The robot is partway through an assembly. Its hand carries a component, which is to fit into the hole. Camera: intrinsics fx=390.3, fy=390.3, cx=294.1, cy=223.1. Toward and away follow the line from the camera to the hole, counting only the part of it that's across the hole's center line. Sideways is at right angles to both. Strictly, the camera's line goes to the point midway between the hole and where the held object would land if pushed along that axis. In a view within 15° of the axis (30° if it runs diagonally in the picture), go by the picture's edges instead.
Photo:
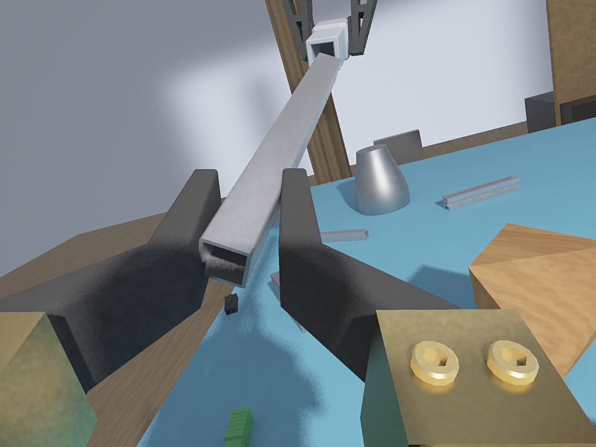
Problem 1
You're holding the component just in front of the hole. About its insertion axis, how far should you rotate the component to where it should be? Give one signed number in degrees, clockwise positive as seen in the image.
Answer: -22.6°
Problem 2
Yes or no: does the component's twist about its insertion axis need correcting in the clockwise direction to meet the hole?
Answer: No
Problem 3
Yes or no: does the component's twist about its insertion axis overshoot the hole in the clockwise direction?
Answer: Yes
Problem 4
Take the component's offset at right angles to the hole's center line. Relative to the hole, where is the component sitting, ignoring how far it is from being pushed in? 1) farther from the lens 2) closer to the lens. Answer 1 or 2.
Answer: 2
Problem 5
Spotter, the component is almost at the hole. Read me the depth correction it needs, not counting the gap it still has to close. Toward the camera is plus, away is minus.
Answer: -2 mm
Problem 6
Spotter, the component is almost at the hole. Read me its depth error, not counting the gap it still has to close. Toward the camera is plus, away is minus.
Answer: +2 mm
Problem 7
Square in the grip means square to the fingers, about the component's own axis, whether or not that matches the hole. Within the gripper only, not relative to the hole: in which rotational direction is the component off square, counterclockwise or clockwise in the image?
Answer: Clockwise
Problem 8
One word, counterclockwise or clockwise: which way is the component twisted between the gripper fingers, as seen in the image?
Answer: clockwise
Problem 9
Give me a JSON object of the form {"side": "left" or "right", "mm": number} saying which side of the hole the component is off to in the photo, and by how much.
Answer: {"side": "right", "mm": 4}
